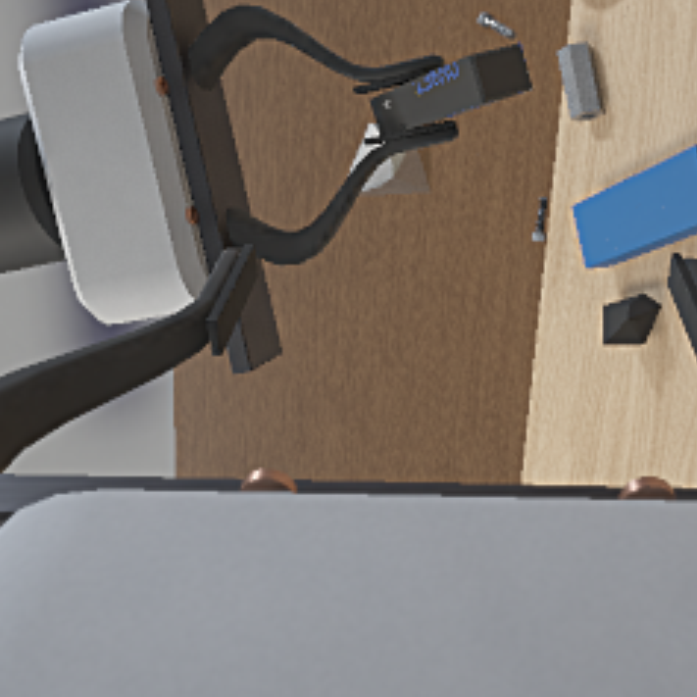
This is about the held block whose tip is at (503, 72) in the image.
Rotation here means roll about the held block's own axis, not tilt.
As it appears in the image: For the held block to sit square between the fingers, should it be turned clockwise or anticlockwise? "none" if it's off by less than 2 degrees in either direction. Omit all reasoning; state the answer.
clockwise

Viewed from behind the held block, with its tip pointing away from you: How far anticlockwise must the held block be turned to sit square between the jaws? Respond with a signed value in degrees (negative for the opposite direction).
+6.8

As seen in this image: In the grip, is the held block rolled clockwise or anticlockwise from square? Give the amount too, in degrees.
6.8 degrees anticlockwise
